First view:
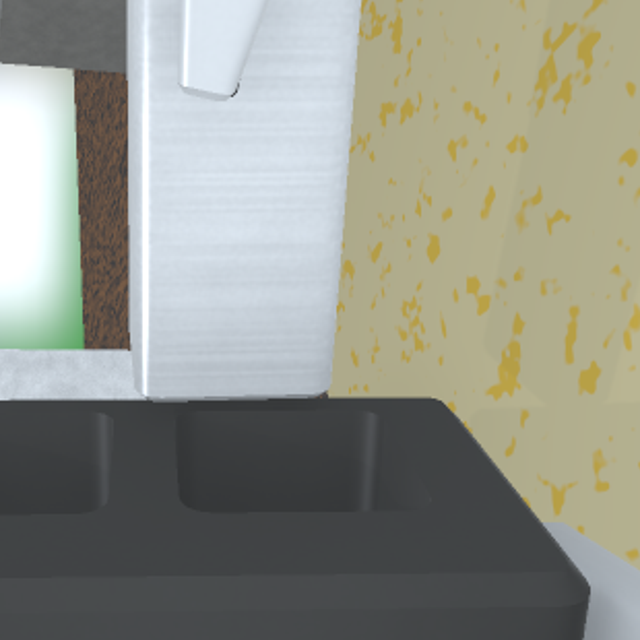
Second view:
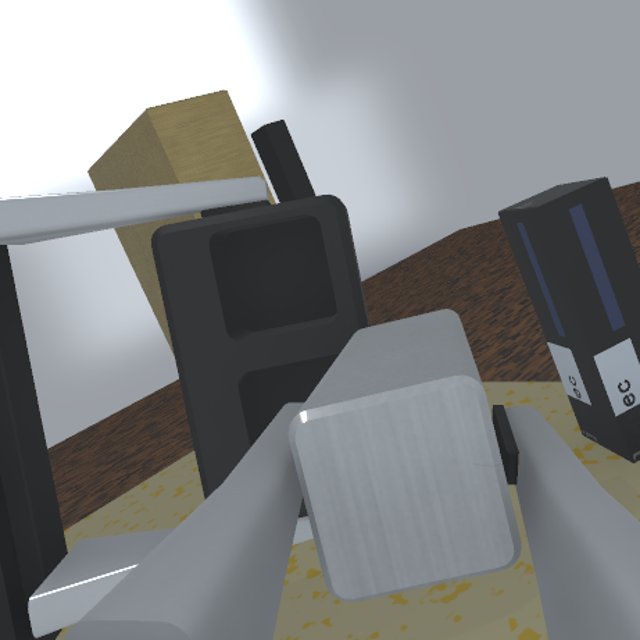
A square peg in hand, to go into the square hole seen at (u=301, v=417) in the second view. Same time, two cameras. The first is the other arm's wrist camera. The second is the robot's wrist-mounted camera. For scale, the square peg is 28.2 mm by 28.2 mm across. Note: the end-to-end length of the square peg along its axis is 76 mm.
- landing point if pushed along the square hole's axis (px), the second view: (415, 370)
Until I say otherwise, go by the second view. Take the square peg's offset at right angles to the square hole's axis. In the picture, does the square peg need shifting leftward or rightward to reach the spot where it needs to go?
It needs shifting leftward.
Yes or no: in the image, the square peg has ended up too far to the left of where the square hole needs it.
No
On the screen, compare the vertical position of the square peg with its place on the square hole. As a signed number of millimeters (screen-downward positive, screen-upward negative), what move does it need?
+11.7 mm
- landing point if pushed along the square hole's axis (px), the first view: (223, 368)
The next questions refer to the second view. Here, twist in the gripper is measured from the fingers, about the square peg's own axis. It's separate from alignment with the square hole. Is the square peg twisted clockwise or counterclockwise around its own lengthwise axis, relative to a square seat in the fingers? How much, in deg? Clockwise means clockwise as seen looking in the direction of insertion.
counterclockwise, 15°
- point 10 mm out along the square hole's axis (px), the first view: (294, 379)
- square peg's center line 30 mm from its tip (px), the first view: (229, 169)
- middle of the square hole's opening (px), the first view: (291, 455)
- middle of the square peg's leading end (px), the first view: (223, 361)
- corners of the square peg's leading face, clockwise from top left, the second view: (354, 334), (453, 311), (476, 409), (378, 431)
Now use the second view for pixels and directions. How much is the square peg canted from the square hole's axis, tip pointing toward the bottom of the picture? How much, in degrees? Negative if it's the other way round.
-1
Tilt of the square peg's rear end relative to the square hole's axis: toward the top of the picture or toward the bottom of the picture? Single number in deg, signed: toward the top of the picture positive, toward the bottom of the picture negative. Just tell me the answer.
-1
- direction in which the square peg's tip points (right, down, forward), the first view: [-0.01, 0.93, 0.37]
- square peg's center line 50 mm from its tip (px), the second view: (410, 433)
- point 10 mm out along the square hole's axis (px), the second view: (297, 428)
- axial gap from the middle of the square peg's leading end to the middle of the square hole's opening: 0.0012 m
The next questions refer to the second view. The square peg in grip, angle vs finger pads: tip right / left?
right
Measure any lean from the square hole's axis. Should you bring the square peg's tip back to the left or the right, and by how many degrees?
The left, 5°
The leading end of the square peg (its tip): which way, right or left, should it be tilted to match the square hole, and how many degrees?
Left, 5°
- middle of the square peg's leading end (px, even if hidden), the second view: (415, 371)
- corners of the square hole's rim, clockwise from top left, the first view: (172, 411), (378, 409), (439, 510), (180, 513)
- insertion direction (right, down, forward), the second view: [-0.05, -0.04, 1.00]
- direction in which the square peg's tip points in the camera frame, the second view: [0.04, -0.06, 1.00]
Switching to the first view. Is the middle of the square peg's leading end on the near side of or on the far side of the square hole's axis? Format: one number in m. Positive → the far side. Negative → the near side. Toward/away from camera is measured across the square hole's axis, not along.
+0.0299
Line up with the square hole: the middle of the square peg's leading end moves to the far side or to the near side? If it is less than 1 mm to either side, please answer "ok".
near side
